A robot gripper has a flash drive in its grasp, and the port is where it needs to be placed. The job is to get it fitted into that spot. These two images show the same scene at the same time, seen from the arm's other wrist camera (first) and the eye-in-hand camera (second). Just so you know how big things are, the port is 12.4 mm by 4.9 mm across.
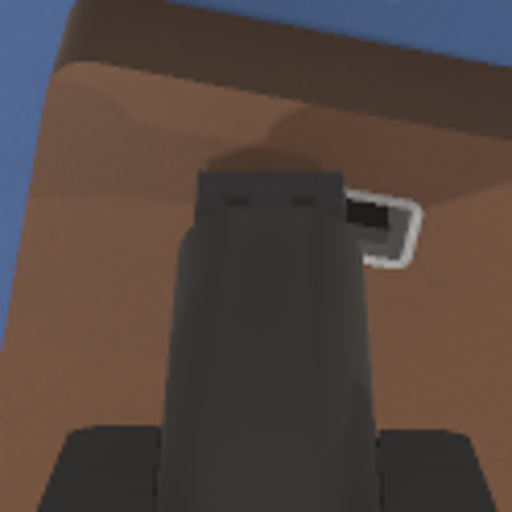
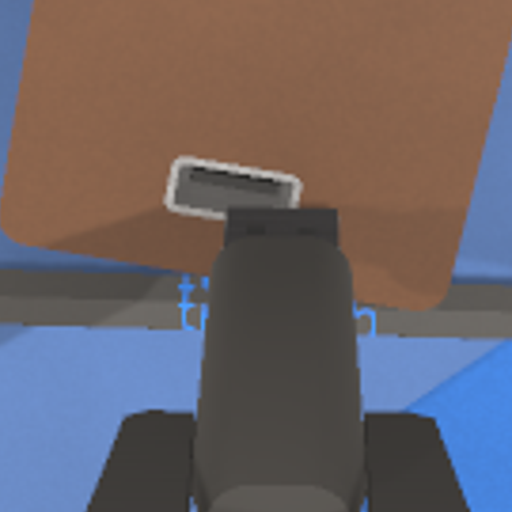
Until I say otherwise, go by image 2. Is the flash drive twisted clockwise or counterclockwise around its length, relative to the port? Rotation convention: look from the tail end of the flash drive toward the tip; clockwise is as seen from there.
counterclockwise
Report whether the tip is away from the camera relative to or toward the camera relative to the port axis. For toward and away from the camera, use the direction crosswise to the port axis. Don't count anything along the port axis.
away
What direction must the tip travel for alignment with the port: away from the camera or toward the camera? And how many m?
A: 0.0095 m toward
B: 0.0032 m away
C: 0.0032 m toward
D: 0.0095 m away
C
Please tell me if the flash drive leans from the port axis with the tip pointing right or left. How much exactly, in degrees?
right, 1°
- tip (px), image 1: [270, 194]
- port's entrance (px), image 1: [333, 222]
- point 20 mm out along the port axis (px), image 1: [333, 343]
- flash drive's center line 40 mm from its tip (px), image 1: [268, 461]
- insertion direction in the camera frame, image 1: [0.01, -0.29, 0.96]
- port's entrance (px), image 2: [233, 193]
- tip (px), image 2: [281, 225]
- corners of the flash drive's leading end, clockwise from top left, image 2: [225, 206], [338, 207], [337, 245], [225, 244]
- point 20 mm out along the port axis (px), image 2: [231, 283]
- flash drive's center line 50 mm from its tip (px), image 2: [278, 509]
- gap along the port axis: 0.0013 m
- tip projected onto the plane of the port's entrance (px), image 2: [281, 220]
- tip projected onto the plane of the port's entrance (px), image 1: [271, 187]
